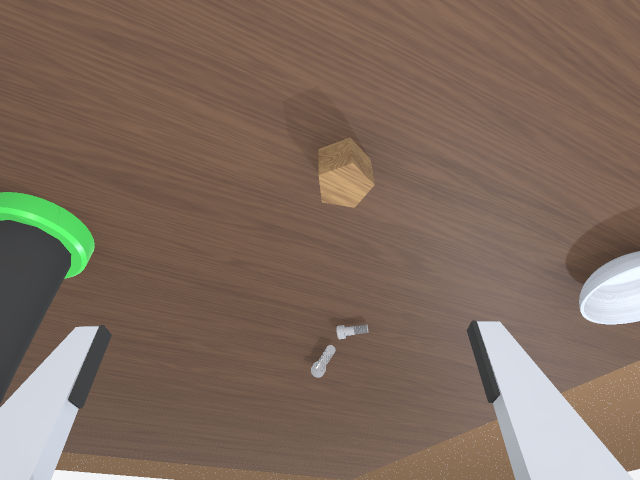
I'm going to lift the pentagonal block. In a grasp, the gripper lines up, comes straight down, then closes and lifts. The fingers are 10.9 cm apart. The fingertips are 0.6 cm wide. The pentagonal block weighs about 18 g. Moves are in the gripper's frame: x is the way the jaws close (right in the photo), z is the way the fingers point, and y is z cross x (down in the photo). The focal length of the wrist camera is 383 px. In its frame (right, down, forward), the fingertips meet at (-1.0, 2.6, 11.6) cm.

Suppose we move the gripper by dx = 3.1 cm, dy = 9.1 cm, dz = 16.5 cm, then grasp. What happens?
The fingers miss it, and close on air.

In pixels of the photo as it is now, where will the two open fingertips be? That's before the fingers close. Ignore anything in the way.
(276, 197) and (418, 195)

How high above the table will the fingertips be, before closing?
0.8 cm
